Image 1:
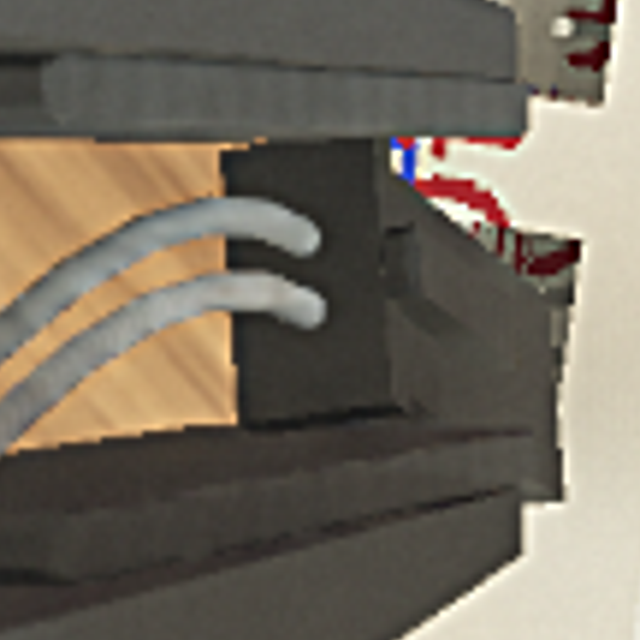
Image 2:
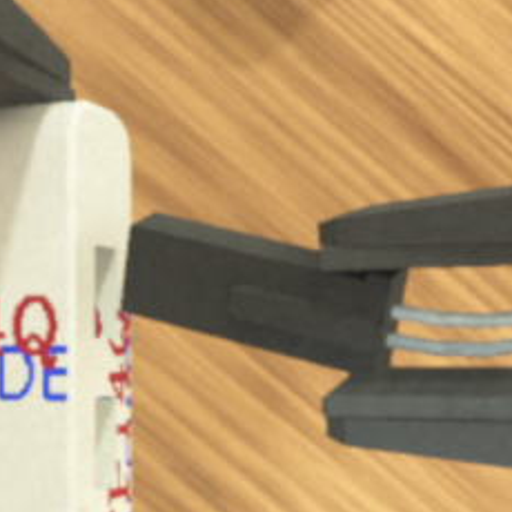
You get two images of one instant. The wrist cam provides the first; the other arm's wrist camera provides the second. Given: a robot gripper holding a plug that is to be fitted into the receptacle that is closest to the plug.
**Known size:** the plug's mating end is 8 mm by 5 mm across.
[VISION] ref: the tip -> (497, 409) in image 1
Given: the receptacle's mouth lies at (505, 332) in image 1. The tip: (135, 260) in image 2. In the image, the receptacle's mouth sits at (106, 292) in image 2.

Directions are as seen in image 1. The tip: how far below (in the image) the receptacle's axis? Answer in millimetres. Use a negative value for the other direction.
2.9

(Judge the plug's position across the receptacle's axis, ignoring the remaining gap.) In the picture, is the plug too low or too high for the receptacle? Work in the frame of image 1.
It's too low in the picture.

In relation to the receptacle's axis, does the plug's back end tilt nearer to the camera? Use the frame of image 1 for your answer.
Yes

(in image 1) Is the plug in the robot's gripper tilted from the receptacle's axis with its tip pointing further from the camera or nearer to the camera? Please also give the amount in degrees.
5° further

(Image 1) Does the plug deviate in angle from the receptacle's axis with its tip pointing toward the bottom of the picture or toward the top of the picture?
Down

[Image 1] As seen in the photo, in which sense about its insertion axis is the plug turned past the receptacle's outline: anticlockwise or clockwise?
anticlockwise

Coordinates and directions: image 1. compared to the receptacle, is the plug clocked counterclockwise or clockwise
counterclockwise

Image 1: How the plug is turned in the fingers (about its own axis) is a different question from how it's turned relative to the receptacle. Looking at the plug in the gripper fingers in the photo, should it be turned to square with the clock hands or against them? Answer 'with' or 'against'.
with
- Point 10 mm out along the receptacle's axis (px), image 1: (415, 342)
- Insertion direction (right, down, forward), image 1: [0.39, -0.02, 0.92]
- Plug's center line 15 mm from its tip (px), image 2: (297, 301)
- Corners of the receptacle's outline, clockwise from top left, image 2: (95, 244), (116, 248), (116, 338), (95, 338)
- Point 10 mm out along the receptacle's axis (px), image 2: (213, 290)
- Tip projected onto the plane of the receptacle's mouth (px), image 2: (100, 261)
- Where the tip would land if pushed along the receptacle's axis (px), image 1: (524, 404)

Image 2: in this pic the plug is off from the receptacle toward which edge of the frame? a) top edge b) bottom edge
a

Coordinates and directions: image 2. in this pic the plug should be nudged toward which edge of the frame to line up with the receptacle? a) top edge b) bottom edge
b
